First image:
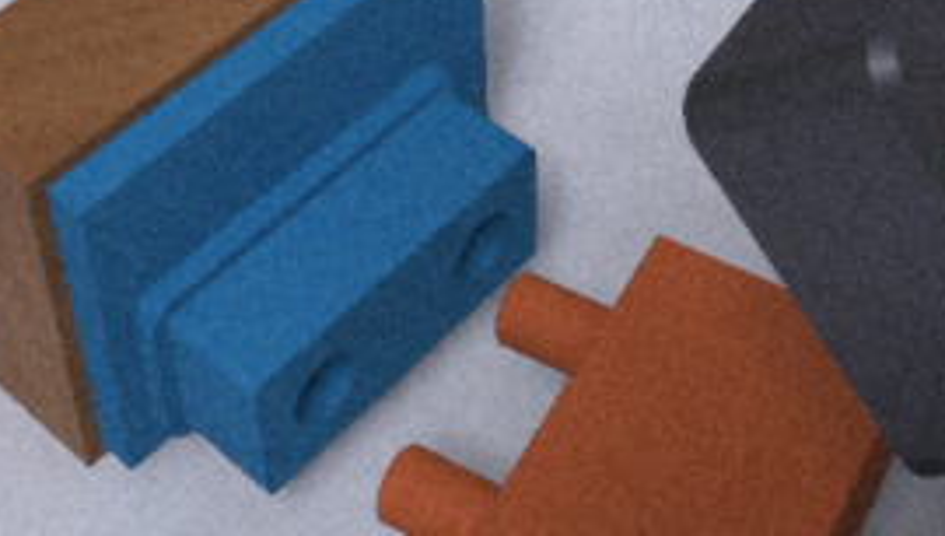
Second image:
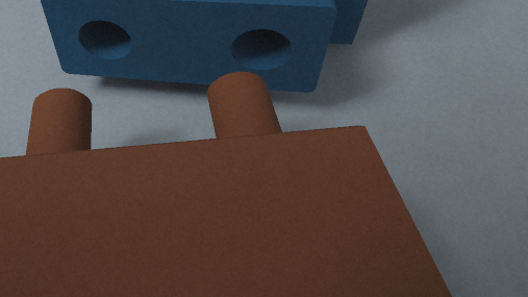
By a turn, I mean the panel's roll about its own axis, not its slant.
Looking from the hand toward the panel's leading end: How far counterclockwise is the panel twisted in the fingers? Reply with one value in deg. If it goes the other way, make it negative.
0
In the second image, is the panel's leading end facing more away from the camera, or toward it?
away
